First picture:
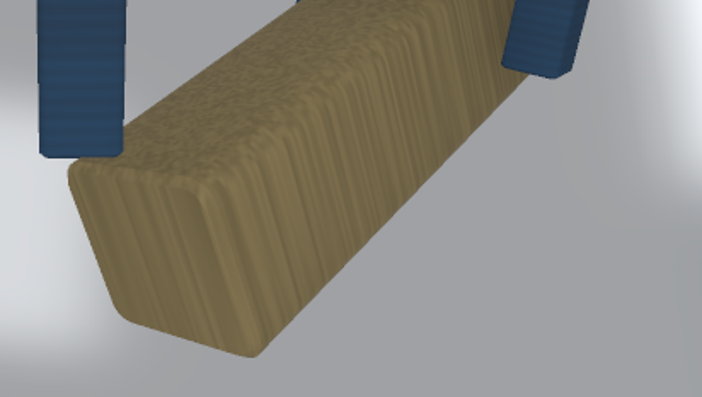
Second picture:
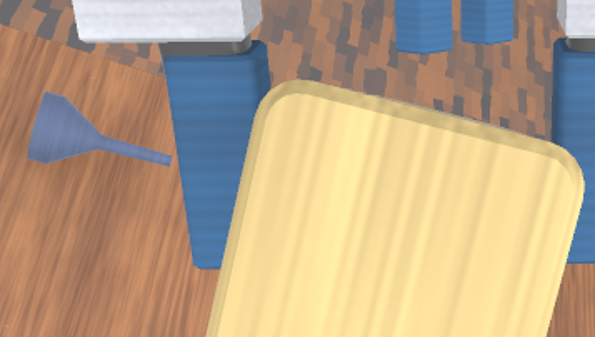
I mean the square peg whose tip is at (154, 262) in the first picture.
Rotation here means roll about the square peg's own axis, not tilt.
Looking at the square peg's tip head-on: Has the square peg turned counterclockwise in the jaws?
yes
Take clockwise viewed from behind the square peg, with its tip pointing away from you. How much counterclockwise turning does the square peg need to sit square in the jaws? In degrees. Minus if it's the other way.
15
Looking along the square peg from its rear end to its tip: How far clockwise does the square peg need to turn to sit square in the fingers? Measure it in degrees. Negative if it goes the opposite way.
-15
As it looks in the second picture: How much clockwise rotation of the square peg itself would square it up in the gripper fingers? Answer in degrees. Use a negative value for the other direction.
-15
